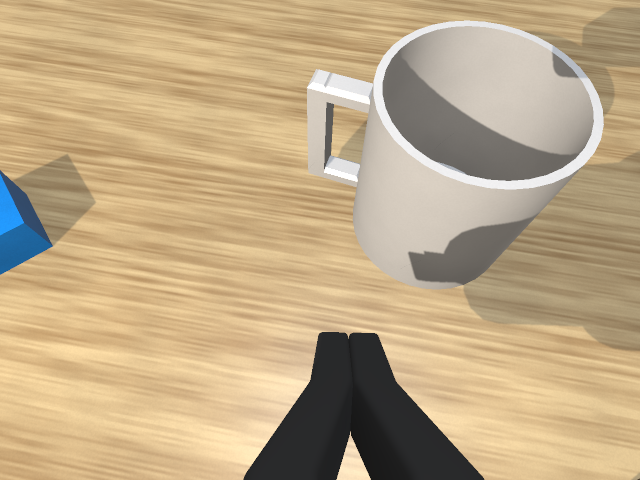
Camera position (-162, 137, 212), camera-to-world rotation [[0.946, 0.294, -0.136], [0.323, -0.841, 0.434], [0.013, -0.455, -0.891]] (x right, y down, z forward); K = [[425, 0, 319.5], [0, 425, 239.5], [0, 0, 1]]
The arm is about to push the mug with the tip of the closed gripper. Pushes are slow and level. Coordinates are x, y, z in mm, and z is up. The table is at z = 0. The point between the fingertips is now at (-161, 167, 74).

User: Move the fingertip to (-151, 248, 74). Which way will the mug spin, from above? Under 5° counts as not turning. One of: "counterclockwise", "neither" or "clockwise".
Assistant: neither

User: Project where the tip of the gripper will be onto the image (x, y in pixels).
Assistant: (431, 172)

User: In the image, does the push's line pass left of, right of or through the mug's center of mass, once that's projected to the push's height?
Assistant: Through it

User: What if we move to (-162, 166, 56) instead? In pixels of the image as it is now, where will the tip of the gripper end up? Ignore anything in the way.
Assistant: (341, 373)

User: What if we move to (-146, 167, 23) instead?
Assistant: (373, 397)
